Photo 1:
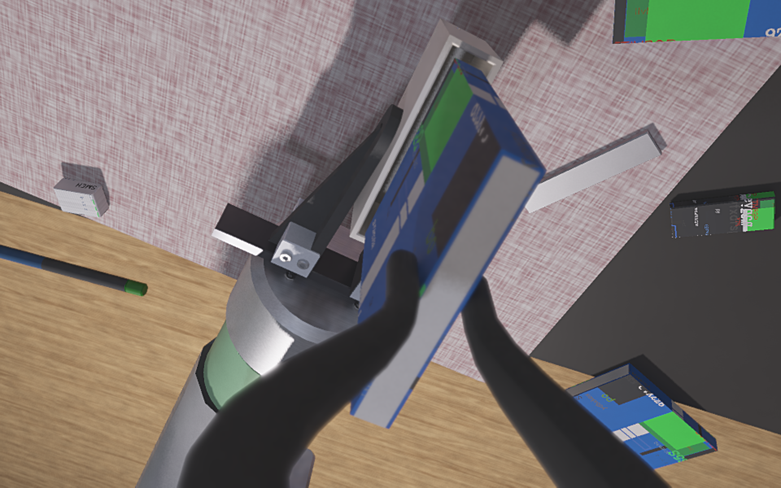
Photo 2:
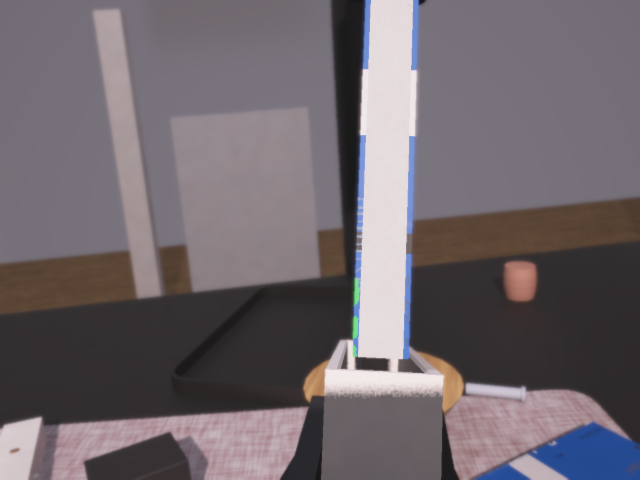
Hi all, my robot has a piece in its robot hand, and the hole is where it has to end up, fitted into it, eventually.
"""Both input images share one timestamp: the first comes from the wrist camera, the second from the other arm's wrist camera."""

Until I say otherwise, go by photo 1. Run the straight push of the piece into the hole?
Yes. It's lined up and straight, so guide it straight in.
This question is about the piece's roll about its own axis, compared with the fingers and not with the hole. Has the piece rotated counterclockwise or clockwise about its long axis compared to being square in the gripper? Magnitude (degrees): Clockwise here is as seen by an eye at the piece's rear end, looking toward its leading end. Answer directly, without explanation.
6° clockwise
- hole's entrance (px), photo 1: [421, 154]
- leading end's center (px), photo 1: [420, 156]
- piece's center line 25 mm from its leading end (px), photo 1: [423, 181]
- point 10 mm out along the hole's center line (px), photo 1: [423, 163]
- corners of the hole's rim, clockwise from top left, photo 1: [452, 44], [493, 65], [394, 249], [357, 233]
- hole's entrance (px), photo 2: [376, 352]
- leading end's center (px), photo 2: [375, 343]
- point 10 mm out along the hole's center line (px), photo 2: [378, 309]
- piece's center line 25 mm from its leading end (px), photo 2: [378, 237]
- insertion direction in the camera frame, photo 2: [-0.04, 0.99, -0.10]
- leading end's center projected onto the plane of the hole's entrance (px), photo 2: [374, 352]
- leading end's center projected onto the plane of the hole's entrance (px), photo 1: [419, 154]
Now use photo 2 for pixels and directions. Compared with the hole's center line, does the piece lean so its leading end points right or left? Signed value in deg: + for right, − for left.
0
